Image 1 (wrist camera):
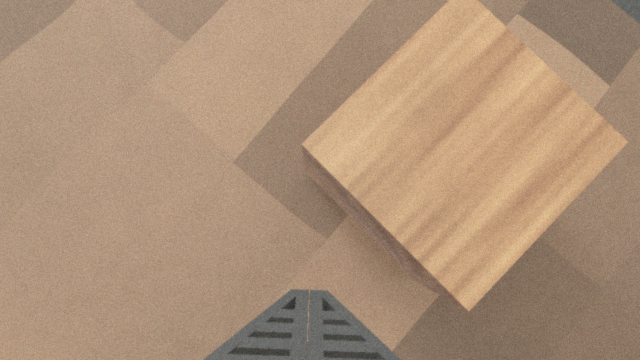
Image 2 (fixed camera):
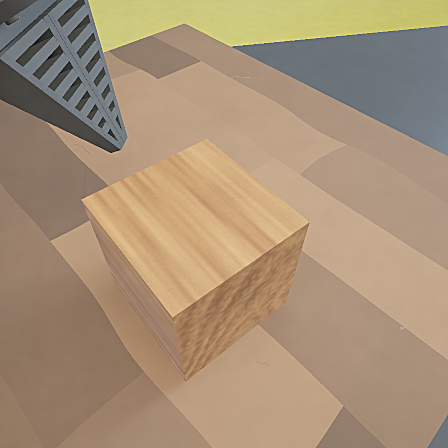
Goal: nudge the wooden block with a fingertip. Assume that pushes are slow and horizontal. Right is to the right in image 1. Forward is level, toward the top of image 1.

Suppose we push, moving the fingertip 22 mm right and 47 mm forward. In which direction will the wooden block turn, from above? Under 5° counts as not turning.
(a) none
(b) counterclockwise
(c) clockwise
c

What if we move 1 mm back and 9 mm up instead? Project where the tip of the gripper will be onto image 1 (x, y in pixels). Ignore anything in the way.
[308, 307]

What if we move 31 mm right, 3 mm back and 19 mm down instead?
[406, 297]
